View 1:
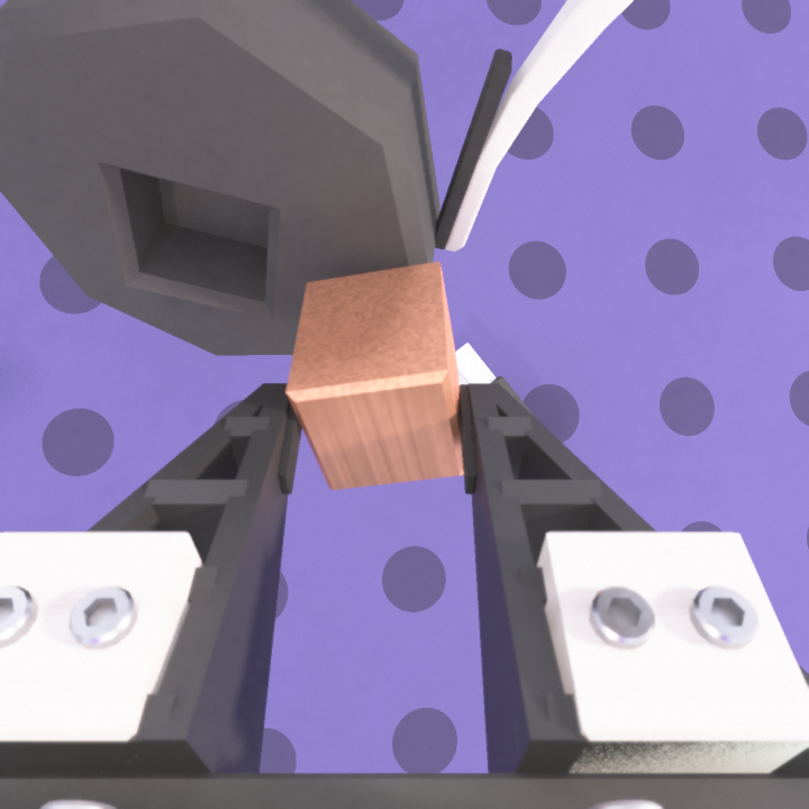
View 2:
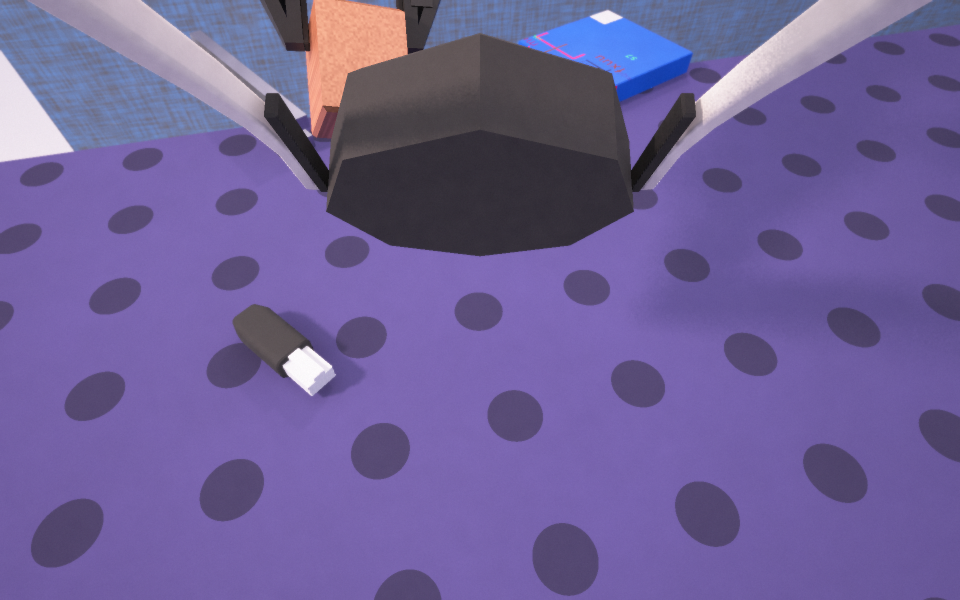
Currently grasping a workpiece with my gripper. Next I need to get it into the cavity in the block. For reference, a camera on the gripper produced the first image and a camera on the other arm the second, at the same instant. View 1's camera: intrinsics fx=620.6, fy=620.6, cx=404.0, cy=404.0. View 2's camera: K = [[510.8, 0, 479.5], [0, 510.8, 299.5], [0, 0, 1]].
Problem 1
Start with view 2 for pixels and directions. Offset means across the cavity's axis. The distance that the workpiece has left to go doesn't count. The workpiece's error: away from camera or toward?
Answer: Away from the camera.
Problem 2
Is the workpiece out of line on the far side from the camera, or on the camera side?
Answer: On the far side from the camera, 5 mm.
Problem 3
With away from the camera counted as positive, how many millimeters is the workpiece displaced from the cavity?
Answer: 5 mm
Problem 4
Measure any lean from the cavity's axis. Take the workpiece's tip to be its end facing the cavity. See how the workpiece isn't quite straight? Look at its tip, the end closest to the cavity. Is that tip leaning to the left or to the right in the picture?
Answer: Right
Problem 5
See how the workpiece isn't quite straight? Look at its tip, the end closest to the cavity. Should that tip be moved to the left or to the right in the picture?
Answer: Left
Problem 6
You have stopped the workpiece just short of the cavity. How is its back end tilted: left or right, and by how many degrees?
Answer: Left, 6°
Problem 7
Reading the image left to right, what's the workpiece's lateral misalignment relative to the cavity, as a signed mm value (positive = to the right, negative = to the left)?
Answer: -32 mm
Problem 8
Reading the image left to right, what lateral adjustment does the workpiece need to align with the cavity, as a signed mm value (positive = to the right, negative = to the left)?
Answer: +32 mm
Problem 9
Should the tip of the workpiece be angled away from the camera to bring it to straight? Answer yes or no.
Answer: no
